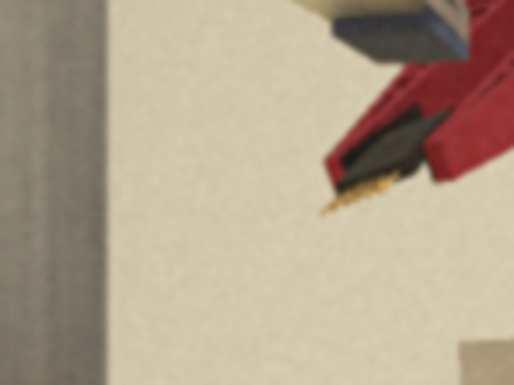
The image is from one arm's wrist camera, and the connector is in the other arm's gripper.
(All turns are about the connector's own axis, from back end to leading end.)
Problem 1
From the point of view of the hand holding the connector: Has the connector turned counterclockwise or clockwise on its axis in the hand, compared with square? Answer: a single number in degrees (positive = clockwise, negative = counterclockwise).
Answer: 9
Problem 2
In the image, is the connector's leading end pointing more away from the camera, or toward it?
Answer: toward
